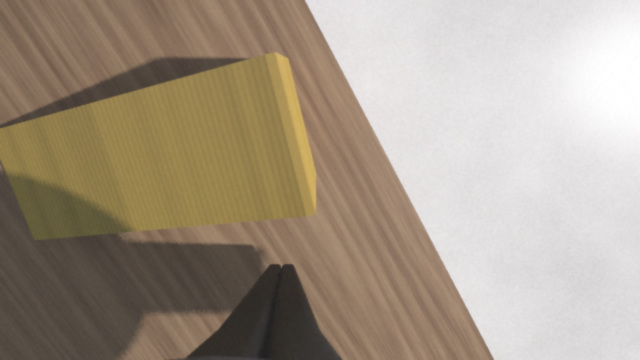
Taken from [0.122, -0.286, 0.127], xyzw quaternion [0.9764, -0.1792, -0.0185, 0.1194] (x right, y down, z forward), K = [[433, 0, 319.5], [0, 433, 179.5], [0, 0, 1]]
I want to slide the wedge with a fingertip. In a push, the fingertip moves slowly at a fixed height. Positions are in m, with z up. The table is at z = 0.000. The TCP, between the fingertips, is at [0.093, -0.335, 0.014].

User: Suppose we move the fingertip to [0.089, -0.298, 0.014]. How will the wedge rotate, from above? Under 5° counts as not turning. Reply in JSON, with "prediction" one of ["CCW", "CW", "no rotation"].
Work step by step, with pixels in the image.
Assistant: The push goes from [282, 276] to [214, 161].
In the image, it goes mostly up.
The center of mass is at [185, 150].
The push's line passes right of the center of mass.
Pushing up, right of the center of mass, turns it counterclockwise.
Answer: {"prediction": "CCW"}
